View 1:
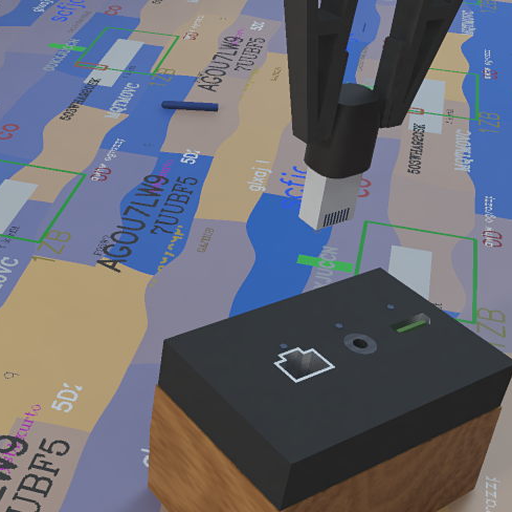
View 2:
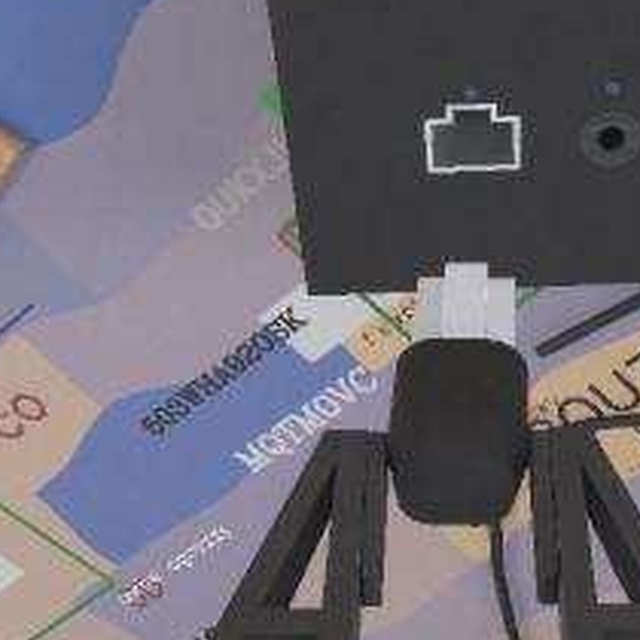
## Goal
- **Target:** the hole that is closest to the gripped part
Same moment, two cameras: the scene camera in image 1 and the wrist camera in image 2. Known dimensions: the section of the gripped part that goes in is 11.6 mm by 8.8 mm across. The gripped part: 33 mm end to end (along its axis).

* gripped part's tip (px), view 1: (325, 218)
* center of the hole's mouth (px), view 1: (304, 365)
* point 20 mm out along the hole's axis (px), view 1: (319, 304)
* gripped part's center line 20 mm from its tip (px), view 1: (340, 145)
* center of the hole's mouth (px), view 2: (472, 144)
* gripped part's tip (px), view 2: (467, 299)
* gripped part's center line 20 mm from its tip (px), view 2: (460, 407)
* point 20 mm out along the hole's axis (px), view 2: (475, 215)
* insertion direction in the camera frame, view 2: [-0.02, -0.59, 0.81]
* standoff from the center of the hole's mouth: 44.0 mm
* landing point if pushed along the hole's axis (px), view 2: (463, 126)
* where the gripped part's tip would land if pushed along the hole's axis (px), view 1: (293, 359)
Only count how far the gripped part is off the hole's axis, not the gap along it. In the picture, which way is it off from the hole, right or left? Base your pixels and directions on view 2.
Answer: left
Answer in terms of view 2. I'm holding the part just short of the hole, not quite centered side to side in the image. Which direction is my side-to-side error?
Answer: Leftward.
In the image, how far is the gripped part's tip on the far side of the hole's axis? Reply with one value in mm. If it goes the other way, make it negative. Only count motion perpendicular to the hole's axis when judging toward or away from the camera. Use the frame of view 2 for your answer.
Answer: -3.2
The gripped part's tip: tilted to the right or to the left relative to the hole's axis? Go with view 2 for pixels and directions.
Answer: right
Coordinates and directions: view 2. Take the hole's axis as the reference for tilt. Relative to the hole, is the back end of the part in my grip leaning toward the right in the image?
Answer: No
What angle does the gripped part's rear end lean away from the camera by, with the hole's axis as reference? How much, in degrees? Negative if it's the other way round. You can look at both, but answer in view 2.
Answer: 1
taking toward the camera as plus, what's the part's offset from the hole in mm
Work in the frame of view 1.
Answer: -1.2 mm
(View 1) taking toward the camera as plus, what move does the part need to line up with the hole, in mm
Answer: +1.2 mm
